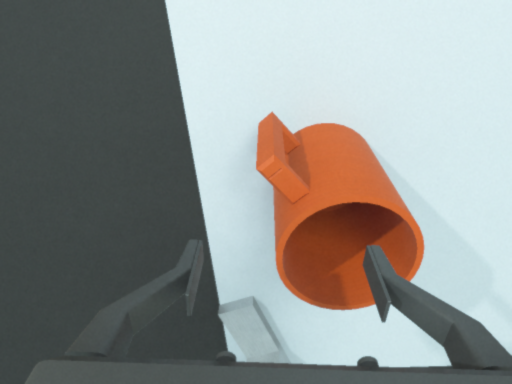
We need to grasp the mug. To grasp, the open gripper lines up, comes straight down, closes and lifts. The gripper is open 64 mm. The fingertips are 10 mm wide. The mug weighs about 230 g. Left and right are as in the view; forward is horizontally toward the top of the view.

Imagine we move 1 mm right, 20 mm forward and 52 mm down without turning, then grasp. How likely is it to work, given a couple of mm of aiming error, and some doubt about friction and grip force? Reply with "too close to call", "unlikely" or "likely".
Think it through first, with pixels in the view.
Open fingertips: [218, 151] and [347, 155]
Their height above the table: 84 mm
Way in: clear.
The fingers overlap it by 6 mm from their tips.
They meet a corner or a slope.
That's too steep for friction to hold.
Answer: unlikely
